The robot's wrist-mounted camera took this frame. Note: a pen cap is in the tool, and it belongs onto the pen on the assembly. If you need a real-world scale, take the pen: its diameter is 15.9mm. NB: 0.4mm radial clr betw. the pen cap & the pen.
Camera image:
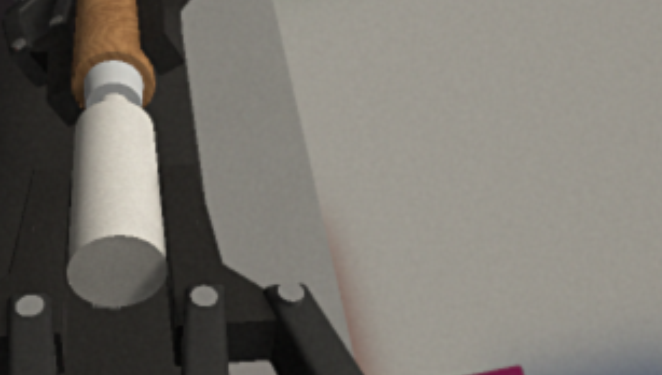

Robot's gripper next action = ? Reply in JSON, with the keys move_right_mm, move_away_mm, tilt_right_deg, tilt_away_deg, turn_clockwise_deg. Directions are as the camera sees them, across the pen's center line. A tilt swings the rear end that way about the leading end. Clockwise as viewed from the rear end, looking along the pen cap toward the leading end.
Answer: {"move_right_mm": 0.0, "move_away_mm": 0.0, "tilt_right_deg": 0, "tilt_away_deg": 0, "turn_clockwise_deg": 0}
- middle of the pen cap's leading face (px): (114, 132)
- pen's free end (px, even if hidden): (114, 121)
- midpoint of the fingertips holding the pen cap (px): (115, 186)
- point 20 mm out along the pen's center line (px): (115, 170)
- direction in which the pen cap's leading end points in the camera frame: [-0.11, -0.55, 0.83]
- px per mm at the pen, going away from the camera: 3.3
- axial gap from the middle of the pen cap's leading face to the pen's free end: 4.7 mm
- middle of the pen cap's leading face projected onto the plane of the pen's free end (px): (114, 121)
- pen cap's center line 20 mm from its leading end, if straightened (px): (115, 183)
